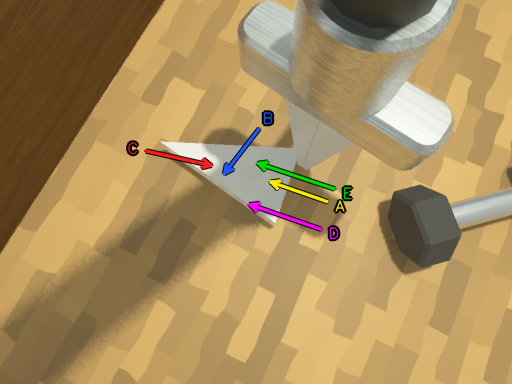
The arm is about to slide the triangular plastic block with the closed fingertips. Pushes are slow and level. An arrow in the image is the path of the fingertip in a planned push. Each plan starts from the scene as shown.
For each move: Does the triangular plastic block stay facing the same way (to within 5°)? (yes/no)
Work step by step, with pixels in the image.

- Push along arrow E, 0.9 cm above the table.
Center of mass: [245, 173]
Path: [334, 188] to [258, 163]
Looking along the push, its line passes 1.5 cm right of the center of mass.
Pushing on the right turns it counterclockwise.
Answer: no

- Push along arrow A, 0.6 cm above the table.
Center of mass: [245, 173]
Path: [327, 201] to [271, 182]
Looking along the push, its line passes 0.2 cm right of the center of mass.
That leaves almost no lever to turn it.
Answer: yes
